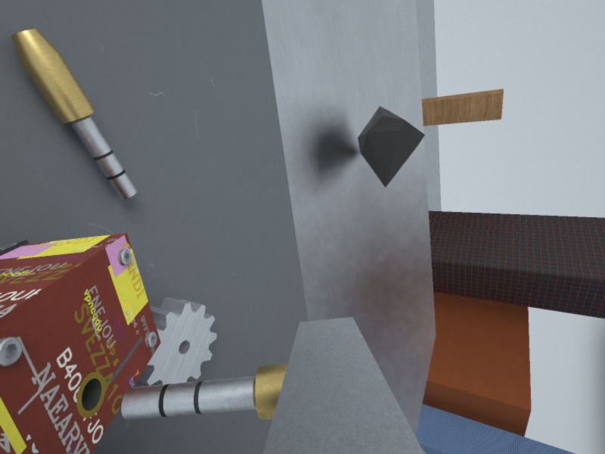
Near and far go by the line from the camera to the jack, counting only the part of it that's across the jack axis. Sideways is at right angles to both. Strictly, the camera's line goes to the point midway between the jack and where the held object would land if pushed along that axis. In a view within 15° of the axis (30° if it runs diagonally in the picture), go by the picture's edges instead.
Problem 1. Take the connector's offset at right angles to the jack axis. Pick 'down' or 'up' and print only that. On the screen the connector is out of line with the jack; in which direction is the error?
down
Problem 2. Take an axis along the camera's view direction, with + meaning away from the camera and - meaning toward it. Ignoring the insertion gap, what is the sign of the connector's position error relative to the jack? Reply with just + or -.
-
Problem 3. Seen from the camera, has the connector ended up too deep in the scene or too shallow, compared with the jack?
Too shallow
